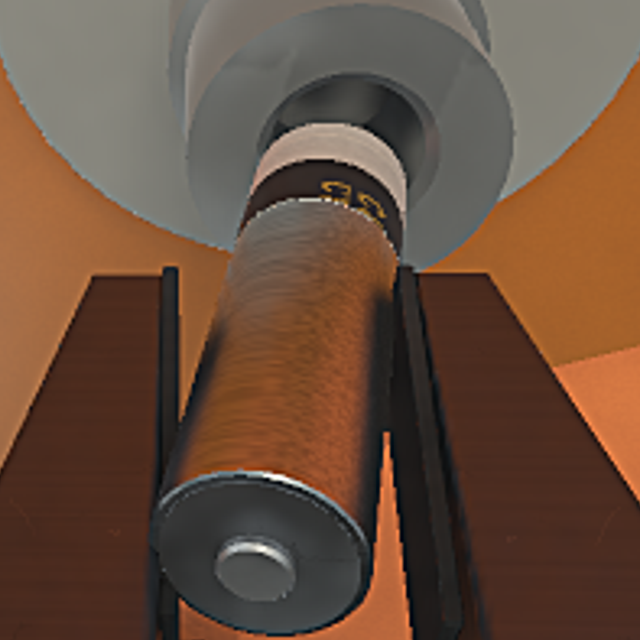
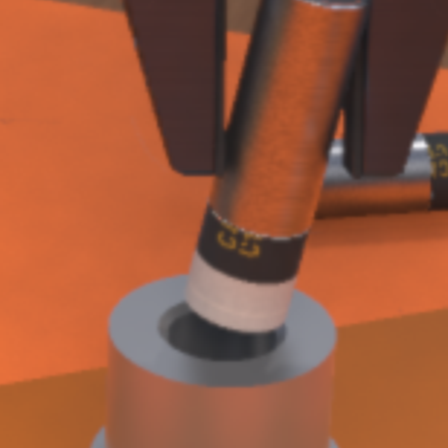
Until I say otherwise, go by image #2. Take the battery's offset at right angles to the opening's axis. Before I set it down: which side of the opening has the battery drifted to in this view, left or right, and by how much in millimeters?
Right, 1.6 millimeters
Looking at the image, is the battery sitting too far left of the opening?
No
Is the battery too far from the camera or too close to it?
Too far from the camera, by 2.3 mm.
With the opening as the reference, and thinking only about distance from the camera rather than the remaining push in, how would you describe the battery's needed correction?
Closer to the camera
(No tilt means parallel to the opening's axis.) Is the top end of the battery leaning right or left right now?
Right
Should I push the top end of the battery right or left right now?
Left
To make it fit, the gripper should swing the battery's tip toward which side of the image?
Right
